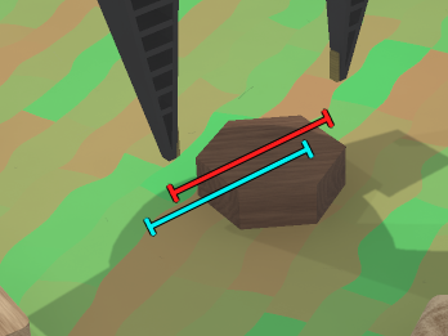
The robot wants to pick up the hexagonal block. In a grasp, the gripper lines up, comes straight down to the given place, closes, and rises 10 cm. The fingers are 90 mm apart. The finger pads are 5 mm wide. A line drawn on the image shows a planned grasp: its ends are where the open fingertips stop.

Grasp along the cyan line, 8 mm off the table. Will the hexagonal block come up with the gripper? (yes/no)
no
